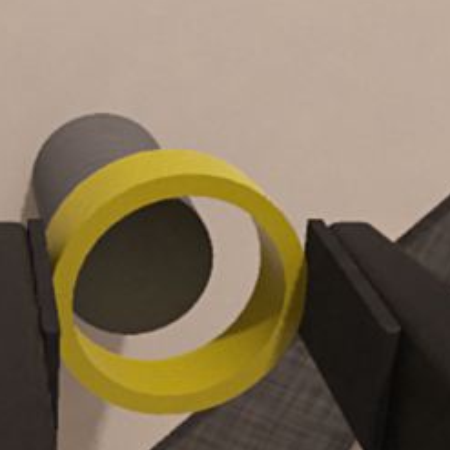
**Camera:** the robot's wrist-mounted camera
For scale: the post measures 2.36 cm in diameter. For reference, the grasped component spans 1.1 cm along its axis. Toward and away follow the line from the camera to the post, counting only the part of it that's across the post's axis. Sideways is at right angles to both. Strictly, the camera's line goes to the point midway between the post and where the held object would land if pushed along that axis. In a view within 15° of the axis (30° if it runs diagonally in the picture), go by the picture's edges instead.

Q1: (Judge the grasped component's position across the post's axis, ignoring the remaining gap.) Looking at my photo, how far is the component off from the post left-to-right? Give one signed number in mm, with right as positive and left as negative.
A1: +3.1 mm
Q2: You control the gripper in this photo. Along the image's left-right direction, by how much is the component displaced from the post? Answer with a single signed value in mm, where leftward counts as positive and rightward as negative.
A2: -3.1 mm
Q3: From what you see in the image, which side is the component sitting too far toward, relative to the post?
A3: The right
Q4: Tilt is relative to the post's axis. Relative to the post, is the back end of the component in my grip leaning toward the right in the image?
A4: Yes
